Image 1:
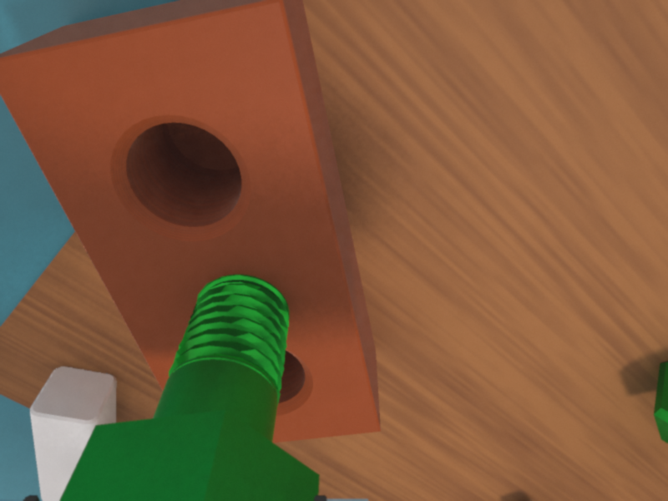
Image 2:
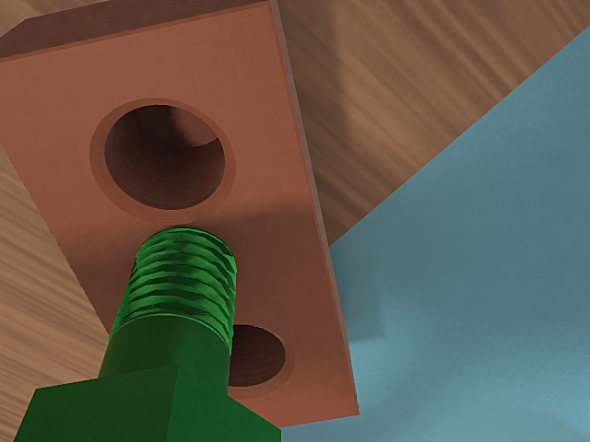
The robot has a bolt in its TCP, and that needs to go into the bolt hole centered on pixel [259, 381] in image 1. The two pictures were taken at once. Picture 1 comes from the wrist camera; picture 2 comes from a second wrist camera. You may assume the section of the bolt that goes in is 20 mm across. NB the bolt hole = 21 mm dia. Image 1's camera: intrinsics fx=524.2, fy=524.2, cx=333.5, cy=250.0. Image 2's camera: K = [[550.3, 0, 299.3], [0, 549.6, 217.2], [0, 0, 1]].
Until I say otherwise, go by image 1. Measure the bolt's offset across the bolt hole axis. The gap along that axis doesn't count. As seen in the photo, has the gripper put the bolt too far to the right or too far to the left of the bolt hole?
It has put it too far to the left.

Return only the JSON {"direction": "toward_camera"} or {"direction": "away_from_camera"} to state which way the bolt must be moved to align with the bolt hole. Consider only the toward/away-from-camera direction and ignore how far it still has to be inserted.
{"direction": "away_from_camera"}

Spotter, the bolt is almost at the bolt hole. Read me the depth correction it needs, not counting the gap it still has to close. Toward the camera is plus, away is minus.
-21.0 mm
